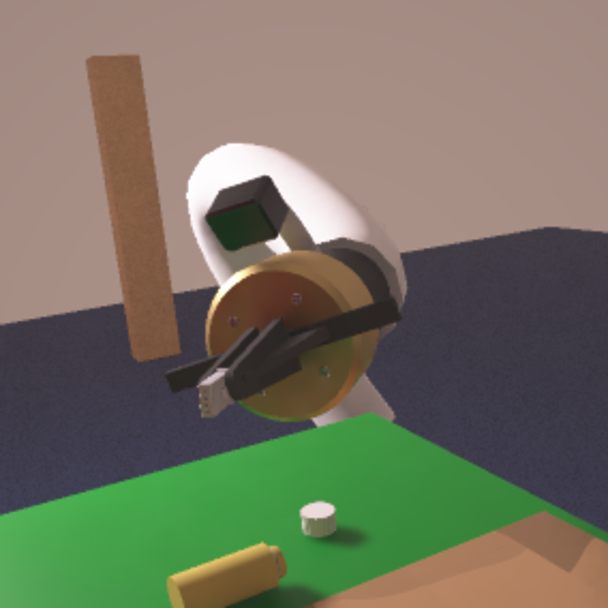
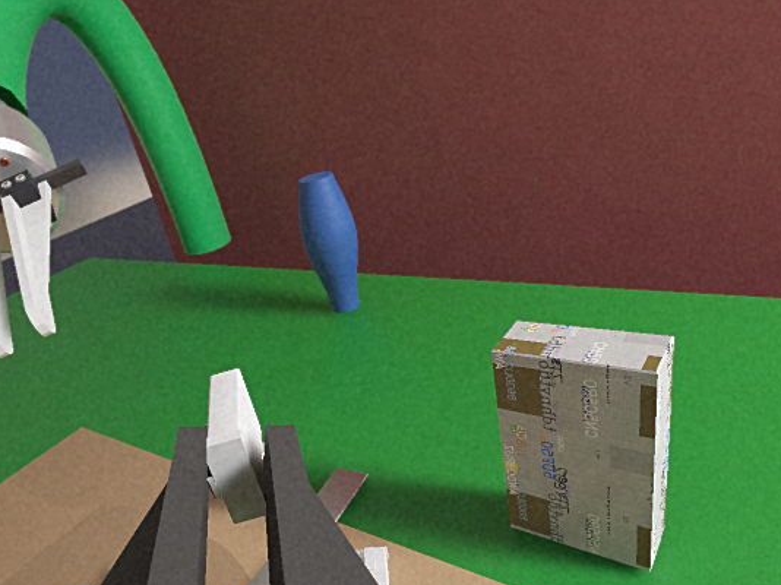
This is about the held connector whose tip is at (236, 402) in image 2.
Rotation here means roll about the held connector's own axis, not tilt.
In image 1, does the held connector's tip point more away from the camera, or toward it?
toward
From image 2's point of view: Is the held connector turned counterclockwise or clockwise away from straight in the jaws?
counterclockwise
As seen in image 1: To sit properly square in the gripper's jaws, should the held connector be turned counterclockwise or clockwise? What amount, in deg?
counterclockwise, 17.9 deg
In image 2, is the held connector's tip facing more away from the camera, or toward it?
away
